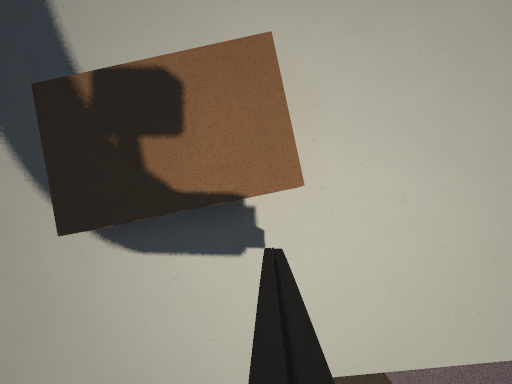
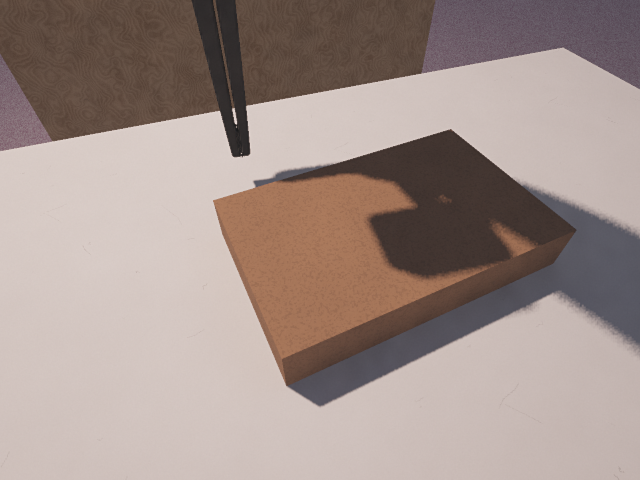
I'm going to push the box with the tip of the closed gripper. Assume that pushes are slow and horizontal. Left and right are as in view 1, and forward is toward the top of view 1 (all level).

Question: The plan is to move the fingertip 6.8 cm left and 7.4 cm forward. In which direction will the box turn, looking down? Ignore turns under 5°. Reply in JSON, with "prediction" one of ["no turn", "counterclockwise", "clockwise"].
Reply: {"prediction": "no turn"}
